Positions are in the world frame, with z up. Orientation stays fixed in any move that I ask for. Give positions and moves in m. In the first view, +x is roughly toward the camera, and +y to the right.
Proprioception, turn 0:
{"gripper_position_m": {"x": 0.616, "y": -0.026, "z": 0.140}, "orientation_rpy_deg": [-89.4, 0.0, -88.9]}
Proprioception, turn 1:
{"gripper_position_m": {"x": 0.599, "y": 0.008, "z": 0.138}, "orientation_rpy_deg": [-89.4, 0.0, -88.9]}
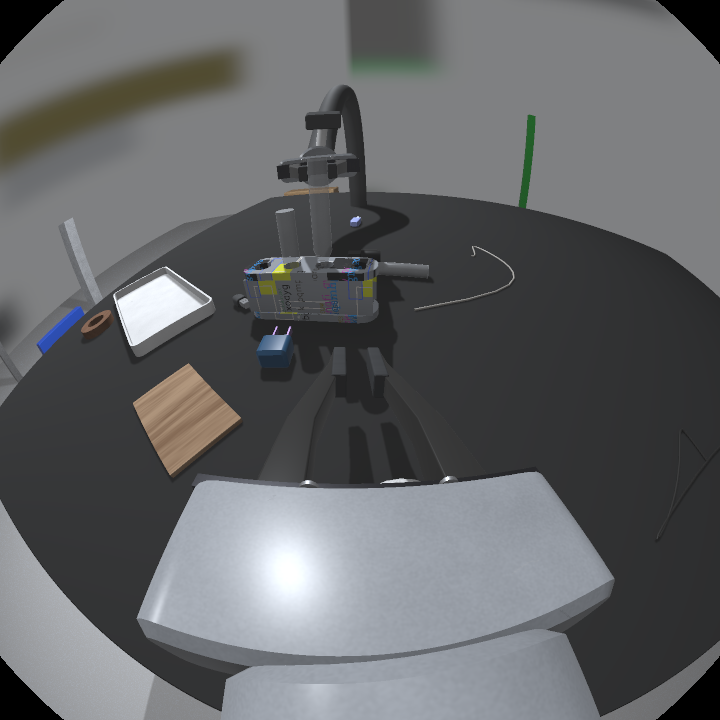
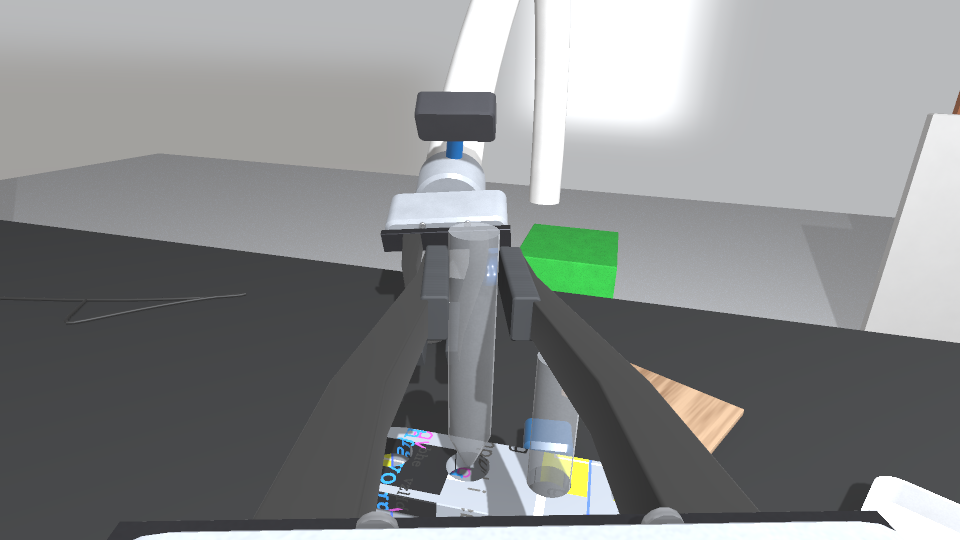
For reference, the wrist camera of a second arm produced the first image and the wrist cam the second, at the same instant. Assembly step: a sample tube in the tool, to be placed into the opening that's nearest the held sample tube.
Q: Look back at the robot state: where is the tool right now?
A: {"x": 0.599, "y": 0.008, "z": 0.138}

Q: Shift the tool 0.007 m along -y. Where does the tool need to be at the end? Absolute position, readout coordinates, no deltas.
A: {"x": 0.599, "y": 0.001, "z": 0.138}
